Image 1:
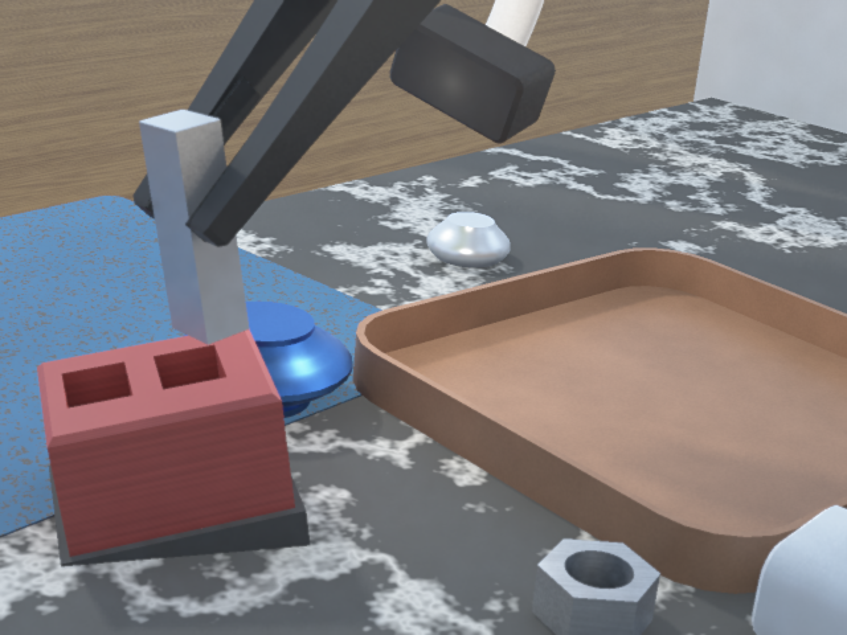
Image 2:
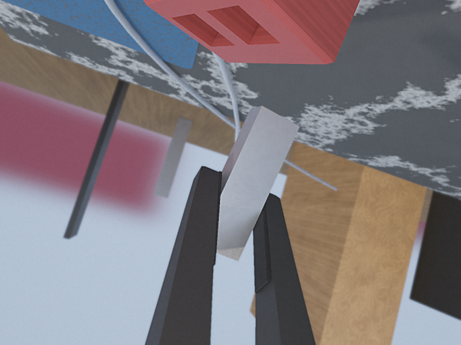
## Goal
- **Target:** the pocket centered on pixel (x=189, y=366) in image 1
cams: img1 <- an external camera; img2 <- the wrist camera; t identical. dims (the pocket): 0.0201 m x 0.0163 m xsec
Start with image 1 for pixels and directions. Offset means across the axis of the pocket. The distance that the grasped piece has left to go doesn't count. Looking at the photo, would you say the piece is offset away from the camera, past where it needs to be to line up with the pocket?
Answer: No
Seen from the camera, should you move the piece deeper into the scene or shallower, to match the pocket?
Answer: Deeper
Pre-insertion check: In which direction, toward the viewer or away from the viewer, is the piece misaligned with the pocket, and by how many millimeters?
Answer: Toward the viewer, 23.2 mm
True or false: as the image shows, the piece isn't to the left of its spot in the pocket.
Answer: True
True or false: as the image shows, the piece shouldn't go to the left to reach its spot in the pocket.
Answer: False
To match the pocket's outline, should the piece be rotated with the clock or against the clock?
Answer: with
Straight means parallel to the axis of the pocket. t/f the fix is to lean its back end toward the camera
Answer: true
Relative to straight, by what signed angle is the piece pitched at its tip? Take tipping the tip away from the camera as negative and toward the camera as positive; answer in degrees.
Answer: +2.7°
